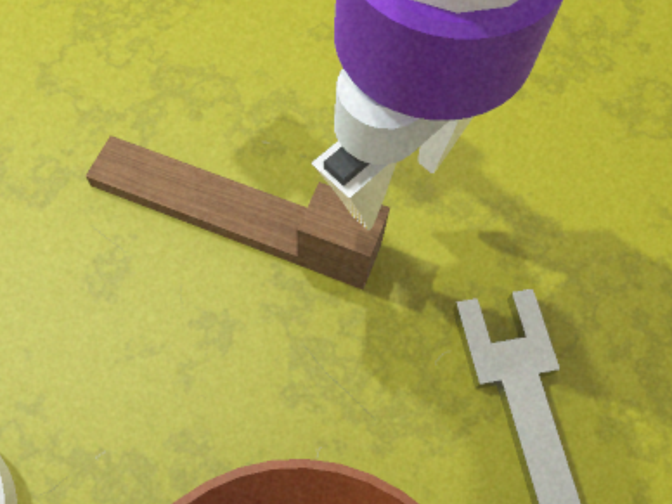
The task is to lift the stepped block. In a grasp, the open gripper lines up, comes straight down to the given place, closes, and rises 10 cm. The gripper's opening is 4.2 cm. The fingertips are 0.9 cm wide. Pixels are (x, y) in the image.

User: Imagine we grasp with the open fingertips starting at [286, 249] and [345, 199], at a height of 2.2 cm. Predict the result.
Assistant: It's held firmly, and lifts cleanly.
